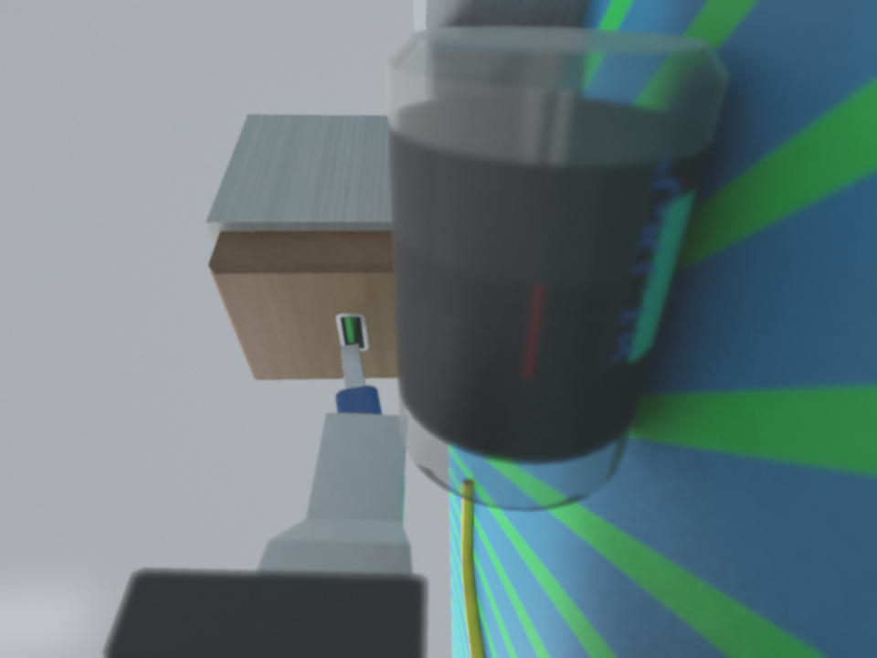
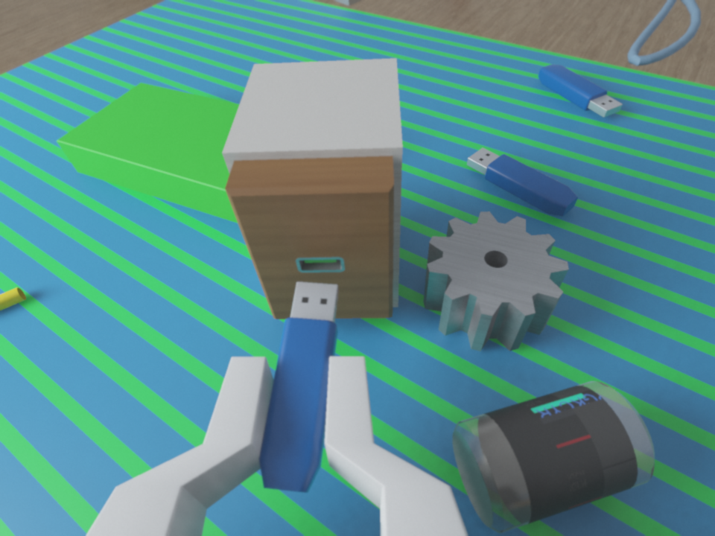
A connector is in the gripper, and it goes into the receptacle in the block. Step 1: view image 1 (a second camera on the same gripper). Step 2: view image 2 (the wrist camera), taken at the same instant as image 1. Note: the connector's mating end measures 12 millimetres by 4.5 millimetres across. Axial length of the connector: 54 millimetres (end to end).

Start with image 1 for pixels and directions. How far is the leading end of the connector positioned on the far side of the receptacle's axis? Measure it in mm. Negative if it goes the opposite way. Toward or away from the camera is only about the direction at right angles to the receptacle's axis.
0.1

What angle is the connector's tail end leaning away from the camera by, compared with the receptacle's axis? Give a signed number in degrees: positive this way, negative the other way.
3

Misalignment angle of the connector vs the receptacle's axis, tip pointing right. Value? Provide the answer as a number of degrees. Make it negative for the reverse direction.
-11

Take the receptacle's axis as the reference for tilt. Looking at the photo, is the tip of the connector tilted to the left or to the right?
To the left.

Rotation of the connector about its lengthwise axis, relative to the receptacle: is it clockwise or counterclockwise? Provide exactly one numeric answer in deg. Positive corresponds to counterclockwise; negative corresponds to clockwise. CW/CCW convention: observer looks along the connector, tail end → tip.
-2

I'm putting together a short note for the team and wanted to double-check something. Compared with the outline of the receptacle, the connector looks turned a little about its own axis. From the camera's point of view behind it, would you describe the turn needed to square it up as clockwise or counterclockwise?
Counterclockwise
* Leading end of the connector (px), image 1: (350, 358)
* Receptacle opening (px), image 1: (352, 333)
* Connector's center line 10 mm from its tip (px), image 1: (356, 394)
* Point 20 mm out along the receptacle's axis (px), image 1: (346, 400)
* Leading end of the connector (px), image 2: (318, 286)
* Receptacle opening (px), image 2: (320, 264)
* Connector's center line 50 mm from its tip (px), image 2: (288, 473)
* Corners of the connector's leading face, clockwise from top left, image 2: (296, 281), (337, 284), (339, 290), (299, 287)
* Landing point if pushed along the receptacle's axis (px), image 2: (320, 265)
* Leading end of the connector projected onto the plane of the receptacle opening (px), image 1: (353, 333)
